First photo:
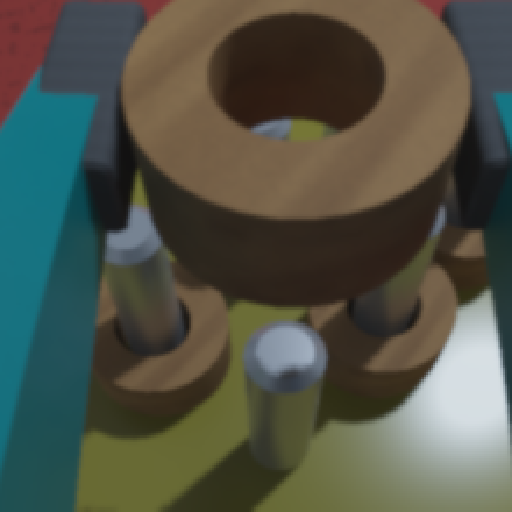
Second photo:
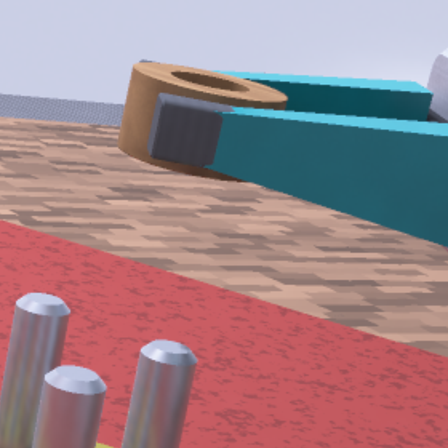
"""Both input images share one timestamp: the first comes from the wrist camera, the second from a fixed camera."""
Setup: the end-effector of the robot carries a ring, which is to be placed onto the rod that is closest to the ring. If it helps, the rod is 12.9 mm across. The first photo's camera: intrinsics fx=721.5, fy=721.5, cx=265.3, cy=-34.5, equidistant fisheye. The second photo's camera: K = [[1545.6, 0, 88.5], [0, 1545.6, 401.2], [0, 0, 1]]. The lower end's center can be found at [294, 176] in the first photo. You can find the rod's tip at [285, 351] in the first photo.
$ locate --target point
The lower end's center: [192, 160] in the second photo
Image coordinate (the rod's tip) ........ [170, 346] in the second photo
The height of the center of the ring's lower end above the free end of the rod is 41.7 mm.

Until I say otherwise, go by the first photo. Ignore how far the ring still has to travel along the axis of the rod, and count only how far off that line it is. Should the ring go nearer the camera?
Yes
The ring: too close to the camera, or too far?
Too far
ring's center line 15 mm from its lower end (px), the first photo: [296, 85]
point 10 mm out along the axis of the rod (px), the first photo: [286, 325]
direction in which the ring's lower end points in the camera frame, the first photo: [0.01, 0.80, 0.61]
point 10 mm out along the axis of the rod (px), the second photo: [179, 304]
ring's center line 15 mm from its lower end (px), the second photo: [208, 90]
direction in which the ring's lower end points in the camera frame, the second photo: [-0.19, 0.92, 0.34]
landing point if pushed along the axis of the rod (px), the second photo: [155, 344]
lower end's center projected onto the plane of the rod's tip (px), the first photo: [286, 332]
